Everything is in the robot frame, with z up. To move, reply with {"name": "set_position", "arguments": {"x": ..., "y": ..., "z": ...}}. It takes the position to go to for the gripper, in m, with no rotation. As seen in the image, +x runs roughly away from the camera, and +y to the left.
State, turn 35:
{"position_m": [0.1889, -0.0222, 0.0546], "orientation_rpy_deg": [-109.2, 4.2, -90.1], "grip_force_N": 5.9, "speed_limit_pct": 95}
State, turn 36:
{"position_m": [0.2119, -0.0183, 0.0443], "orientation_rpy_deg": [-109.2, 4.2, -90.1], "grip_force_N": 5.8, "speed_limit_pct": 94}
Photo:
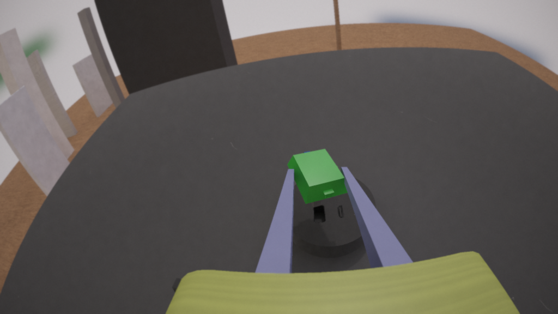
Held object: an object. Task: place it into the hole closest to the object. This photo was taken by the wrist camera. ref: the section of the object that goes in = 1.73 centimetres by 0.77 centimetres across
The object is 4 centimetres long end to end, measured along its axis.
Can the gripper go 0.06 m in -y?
{"name": "set_position", "arguments": {"x": 0.2119, "y": -0.0783, "z": 0.0443}}
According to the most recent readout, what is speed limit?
94%
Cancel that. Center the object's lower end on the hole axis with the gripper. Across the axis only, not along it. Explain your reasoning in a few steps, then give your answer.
Now at [0.2119, -0.0183, 0.0443]
Move by [-0.0005, -0.0044, 0.0000]
x: 0.2119 - 0.0005 = 0.2114
y: -0.0183 - 0.0044 = -0.0227
z: 0.0443 + 0.0000 = 0.0443
Answer: {"name": "set_position", "arguments": {"x": 0.2114, "y": -0.0227, "z": 0.0443}}
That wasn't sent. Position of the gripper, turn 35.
[0.1889, -0.0222, 0.0546]
